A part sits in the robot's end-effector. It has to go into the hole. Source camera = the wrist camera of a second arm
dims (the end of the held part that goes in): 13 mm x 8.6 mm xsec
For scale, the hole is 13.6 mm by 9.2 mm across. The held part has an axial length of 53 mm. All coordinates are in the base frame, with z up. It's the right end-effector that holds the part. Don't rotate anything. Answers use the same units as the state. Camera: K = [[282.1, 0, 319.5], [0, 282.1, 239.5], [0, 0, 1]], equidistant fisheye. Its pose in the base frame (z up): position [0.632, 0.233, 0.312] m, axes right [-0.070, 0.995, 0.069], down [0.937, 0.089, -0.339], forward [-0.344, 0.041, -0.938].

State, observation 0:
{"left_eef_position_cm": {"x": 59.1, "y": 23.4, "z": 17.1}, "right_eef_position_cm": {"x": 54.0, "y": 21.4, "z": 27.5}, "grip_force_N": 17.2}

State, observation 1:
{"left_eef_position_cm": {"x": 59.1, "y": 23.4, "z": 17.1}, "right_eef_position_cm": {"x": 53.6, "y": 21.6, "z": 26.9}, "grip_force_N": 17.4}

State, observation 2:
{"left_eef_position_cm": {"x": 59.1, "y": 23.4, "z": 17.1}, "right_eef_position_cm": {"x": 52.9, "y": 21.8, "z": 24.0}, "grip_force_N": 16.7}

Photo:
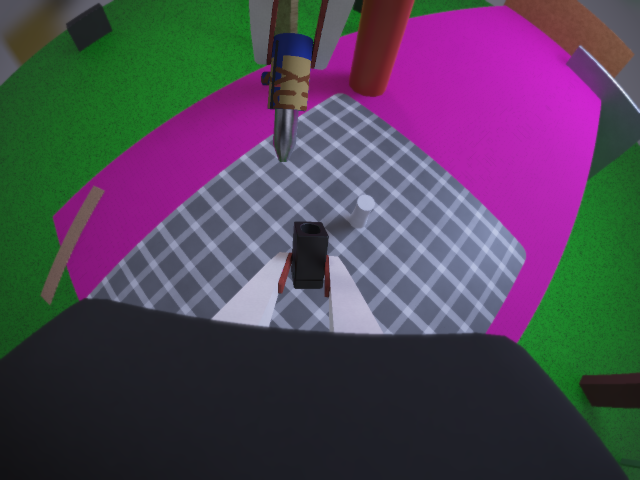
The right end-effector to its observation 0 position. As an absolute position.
{"x": 54.0, "y": 21.4, "z": 27.5}
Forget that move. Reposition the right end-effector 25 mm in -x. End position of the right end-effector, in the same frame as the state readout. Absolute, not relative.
{"x": 50.4, "y": 21.8, "z": 24.0}
